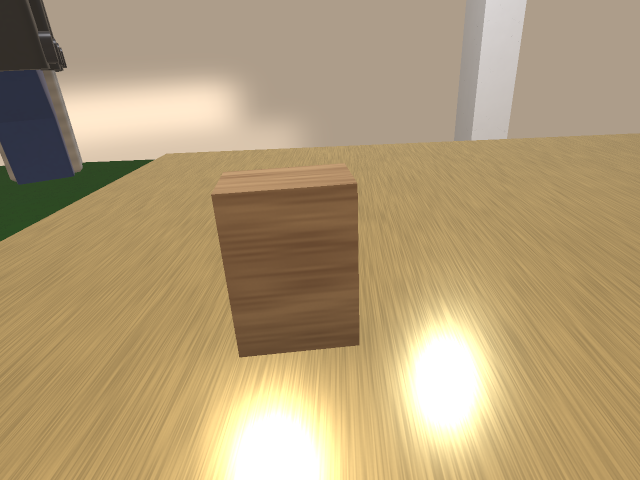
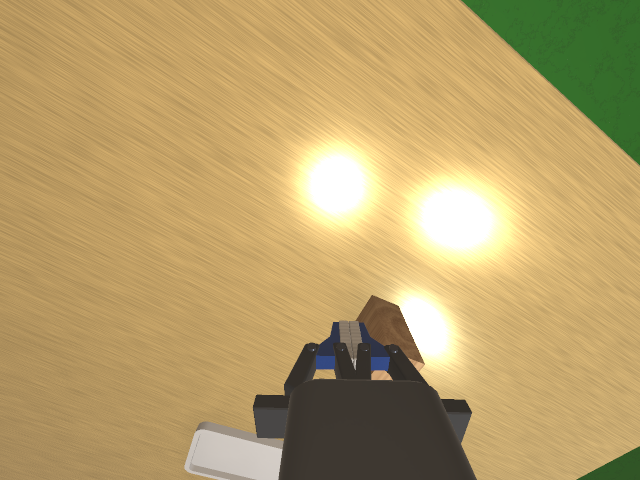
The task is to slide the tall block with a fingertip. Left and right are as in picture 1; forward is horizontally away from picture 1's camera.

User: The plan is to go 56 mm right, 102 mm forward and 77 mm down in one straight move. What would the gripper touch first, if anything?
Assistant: The tall block
